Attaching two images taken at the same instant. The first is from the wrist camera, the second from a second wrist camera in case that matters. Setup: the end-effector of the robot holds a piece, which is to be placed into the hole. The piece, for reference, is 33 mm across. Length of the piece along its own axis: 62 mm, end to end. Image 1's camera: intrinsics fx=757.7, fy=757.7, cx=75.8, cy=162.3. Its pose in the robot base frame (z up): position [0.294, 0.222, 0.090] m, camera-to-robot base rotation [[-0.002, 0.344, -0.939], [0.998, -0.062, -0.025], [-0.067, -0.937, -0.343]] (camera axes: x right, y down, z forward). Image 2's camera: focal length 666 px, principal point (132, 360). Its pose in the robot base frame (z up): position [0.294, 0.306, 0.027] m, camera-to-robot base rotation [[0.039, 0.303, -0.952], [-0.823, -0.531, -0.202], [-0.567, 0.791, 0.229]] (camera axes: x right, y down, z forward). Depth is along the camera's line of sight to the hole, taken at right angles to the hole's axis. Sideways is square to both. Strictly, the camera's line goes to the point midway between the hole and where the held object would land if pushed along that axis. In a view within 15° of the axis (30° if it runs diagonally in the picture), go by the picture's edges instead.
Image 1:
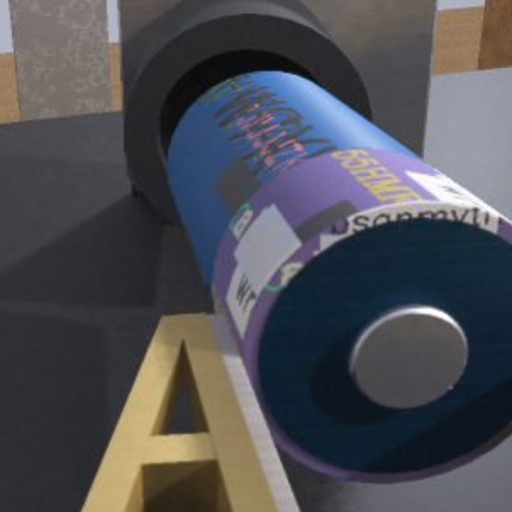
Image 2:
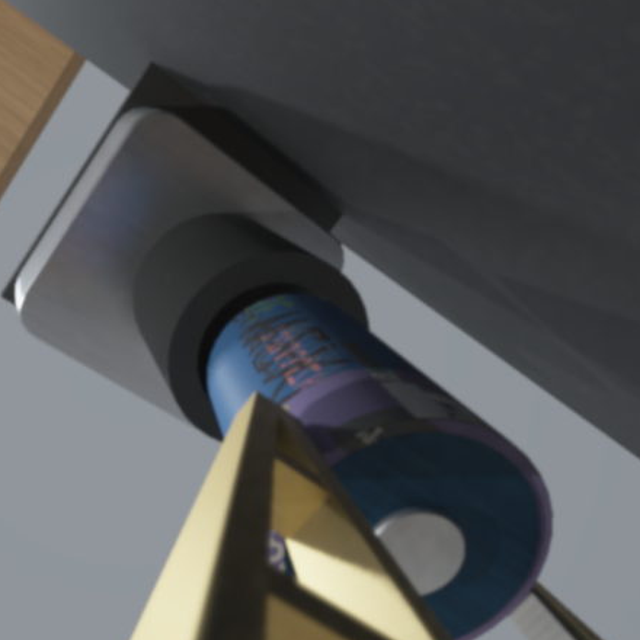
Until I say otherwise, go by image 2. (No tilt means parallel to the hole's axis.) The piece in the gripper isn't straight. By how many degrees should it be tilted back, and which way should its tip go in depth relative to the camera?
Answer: 9.3°, tip toward the camera
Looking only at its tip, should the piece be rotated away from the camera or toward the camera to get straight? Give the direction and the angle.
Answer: Toward the camera, 9.3°
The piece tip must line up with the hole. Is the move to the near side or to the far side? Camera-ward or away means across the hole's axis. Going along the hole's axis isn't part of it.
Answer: far side
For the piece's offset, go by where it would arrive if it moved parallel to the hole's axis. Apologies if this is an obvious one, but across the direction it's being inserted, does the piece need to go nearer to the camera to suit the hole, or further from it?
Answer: further
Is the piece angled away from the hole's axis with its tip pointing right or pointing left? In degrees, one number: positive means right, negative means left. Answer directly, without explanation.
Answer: 3.5
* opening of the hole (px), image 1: (244, 135)
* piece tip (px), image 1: (259, 162)
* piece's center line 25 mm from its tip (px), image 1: (300, 216)
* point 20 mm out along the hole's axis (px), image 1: (250, 172)
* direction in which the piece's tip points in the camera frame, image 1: [-0.01, -0.32, 0.95]
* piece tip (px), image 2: (288, 373)
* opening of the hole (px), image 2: (270, 355)
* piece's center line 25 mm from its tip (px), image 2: (323, 423)
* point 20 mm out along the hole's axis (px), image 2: (307, 394)
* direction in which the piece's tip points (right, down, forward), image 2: [-0.01, -0.32, 0.95]
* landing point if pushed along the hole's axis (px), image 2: (265, 349)
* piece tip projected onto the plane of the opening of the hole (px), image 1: (255, 138)
